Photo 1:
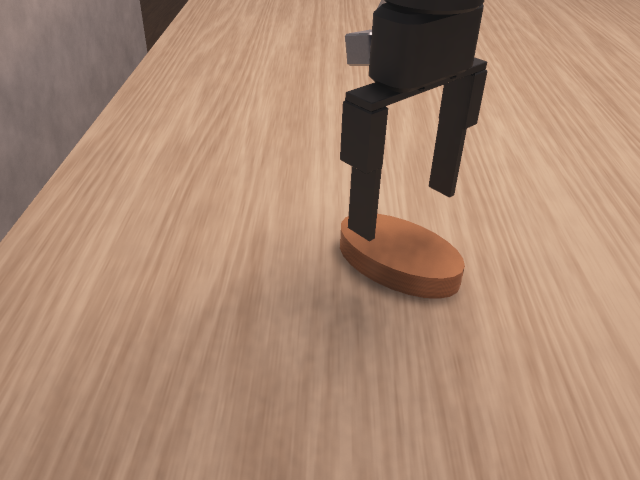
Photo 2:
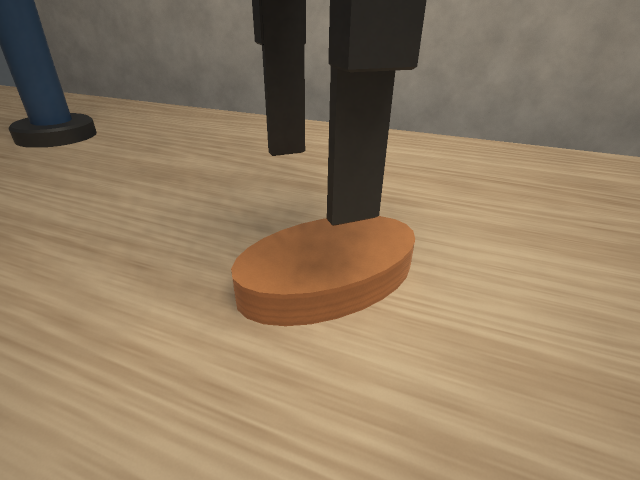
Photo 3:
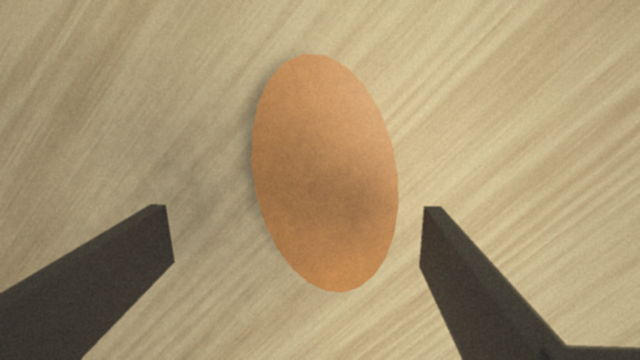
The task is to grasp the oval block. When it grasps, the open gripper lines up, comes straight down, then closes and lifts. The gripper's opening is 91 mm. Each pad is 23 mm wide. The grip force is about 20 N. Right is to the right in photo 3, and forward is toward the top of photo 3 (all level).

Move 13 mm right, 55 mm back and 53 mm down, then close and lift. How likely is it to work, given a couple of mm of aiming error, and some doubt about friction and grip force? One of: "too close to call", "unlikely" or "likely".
unlikely

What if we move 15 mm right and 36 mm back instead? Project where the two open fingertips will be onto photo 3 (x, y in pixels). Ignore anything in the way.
[220, 315] and [451, 321]

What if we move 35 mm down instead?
[209, 201] and [401, 202]
